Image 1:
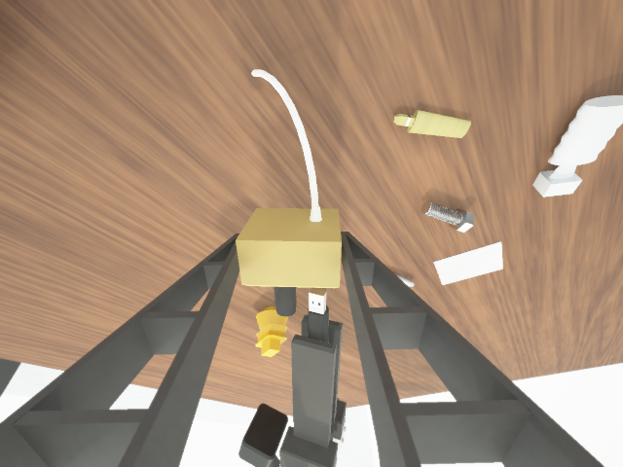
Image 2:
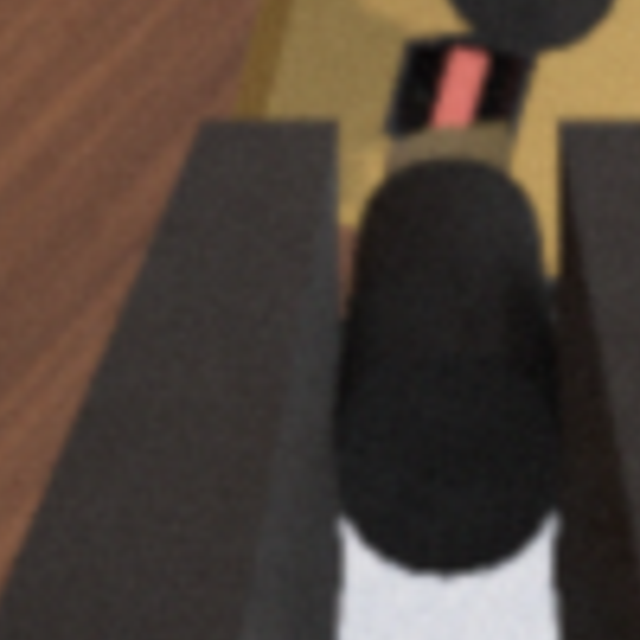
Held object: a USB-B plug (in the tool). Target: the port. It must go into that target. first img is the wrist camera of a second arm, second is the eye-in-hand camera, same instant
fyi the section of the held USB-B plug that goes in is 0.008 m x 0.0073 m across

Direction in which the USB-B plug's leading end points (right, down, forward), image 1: [-0.01, -0.90, -0.43]
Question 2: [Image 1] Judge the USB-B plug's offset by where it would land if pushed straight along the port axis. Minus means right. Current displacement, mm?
-1 mm
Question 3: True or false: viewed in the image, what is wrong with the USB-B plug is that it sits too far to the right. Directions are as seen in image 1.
True
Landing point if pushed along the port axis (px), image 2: [451, 121]
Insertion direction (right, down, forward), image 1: [-0.01, -0.90, -0.43]
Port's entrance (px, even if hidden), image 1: [315, 263]
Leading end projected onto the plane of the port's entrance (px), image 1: [318, 263]
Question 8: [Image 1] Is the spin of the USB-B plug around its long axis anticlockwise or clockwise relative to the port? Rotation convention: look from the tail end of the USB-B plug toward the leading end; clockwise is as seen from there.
Anticlockwise
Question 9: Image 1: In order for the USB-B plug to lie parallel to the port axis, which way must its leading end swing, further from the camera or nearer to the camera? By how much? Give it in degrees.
0 degrees
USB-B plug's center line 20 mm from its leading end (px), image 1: [318, 320]
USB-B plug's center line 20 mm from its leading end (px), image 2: [449, 299]
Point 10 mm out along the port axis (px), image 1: [315, 280]
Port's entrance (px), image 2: [457, 101]
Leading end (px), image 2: [450, 190]
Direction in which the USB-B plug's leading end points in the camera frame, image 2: [0.00, -0.28, 0.96]
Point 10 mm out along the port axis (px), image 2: [457, 141]
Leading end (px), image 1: [318, 290]
